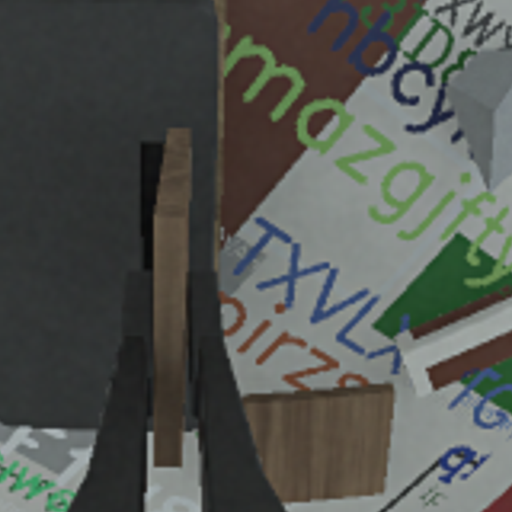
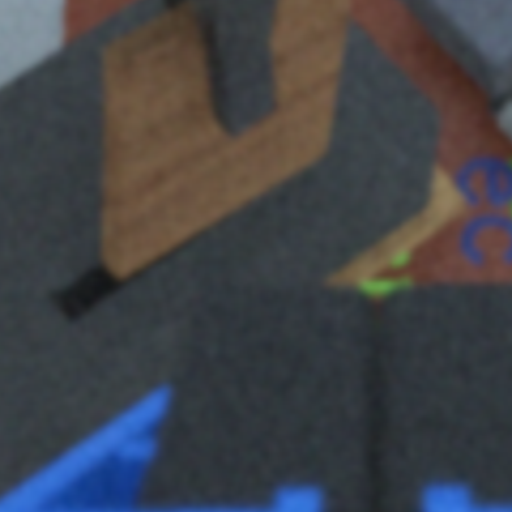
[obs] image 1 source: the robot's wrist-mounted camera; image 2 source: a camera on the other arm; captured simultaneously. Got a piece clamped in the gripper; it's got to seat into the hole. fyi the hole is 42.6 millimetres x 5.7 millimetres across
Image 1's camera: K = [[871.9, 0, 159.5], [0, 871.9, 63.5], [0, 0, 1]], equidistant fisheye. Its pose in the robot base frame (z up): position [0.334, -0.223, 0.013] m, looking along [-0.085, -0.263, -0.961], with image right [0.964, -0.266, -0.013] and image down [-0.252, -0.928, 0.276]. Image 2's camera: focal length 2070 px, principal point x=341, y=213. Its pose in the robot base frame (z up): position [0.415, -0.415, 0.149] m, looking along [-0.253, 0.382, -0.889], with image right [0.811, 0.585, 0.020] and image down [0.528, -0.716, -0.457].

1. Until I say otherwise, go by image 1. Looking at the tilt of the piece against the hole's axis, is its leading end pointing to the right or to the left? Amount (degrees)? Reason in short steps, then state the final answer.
Leading end at x=178, y=227
50 mm back along its center line: x=170, y=338
If it were straight, that would be at x=180, y=374
The difference has a component of 11.1 px to the left
At about 6.7 px/mm, that's 11.1 / 6.7 = 1.7 mm
Its tail end leans asin(1.7 / 50) = 2° that way, so its leading end points to the right
So: 2 degrees right
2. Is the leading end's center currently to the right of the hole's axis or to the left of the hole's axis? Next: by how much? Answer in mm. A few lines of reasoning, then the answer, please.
Leading end at x=178, y=227, hole at x=154, y=235
Gap along the axis ≈ 9.6 mm
Pushed straight in, it lands at x=178, y=207
Its miss has a component of 22.9 px to the right
Scale that way ≈ 4.68 px/mm
Offset = 22.9 / 4.68 = 4.9 mm
So: 4.9 mm right
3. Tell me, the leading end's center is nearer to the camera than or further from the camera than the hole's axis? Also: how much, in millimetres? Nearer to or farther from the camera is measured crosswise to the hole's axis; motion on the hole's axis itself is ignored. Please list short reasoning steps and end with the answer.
Image 1: leading end at x=178, y=227, hole at x=154, y=235
Image 2: leading end at x=216, y=206, hole at x=167, y=235
Let g be the gap along the axis, d the offset away from image 1's camera, and s the offset to the right in image 1
s ≈ 4.9 mm
In image 1 it looks -1.8 mm out along the axis: 0.46 g + 0.89 d - 0.03 s = -1.8
In image 2 it looks 3.6 mm out along the axis: 0.45 g - 0.45 d - 0.77 s = 3.6
Solving: g = 9.6 mm, d = -6.8 mm
So: 6.8 mm nearer
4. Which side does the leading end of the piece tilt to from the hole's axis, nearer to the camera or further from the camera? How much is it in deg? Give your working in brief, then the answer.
Leading end at x=178, y=227
50 mm back along its center line: x=170, y=338
If it were straight, that would be at x=180, y=374
The difference has a component of 34.7 px nearer to the camera
At about 5.37 px/mm, that's 34.7 / 5.37 = 6.5 mm
Its tail end leans asin(6.5 / 50) = 7° that way, so its leading end points further from the camera
So: 7 degrees further
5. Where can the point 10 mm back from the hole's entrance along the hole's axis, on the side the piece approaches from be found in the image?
x=153, y=257
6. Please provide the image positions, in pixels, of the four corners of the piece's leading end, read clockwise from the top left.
x=168, y=128, x=190, y=128, x=187, y=319, x=166, y=319
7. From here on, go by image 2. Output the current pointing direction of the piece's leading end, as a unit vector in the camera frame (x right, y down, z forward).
[-0.10, 0.55, 0.83]
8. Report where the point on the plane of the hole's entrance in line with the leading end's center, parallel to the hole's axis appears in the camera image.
x=218, y=233
